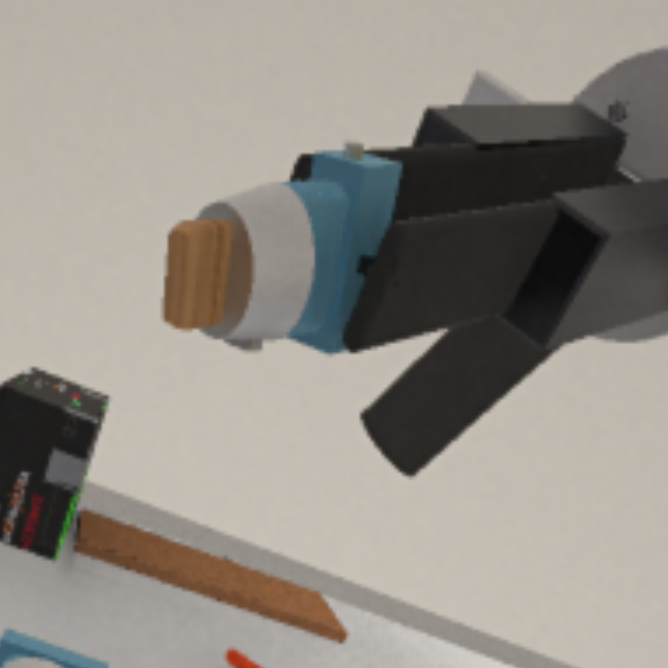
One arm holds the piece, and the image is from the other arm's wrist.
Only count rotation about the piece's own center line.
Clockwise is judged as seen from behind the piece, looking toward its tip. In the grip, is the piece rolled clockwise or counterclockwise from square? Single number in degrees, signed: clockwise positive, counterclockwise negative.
+15
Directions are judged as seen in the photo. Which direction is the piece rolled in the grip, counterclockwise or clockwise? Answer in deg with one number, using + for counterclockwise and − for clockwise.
+15
